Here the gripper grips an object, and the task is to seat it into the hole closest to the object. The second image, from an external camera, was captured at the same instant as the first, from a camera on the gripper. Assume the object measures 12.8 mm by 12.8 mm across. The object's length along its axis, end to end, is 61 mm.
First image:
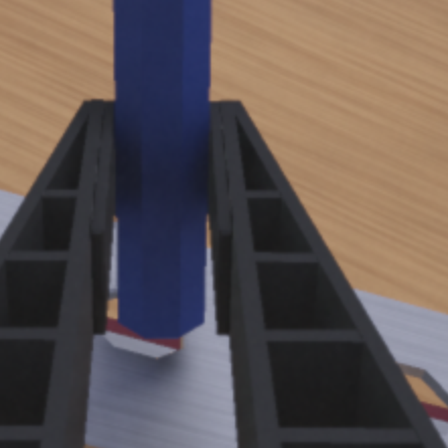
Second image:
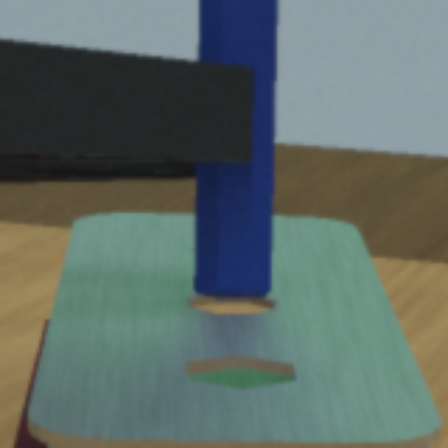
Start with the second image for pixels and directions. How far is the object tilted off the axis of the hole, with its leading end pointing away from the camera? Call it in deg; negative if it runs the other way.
-18
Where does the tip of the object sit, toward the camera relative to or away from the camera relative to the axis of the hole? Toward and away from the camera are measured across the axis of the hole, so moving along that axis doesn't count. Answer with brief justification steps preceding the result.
The second image: leading end at (232, 295), hole at (232, 302)
The first image: leading end at (161, 317), hole at (137, 321)
Let g be the gap along the axis, d the offset away from the second image's camera, and s the offset to the right in the second image
s ≈ -0.1 mm
In the second image it looks 1.1 mm out along the axis: 0.97 g + 0.23 d = 1.1
In the first image it looks 3.1 mm across the axis (right is positive): -0.99 d - 0.15 s = 3.1
Solving: g = 1.9 mm, d = -3.1 mm
Answer: toward
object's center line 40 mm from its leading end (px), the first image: (162, 70)
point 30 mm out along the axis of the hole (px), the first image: (201, 152)
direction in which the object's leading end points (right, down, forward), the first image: [0.00, 0.90, 0.44]
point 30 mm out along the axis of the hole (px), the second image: (235, 117)
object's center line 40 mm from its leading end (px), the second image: (237, 45)
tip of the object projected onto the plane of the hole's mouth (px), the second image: (231, 306)
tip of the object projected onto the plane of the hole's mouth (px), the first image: (157, 327)
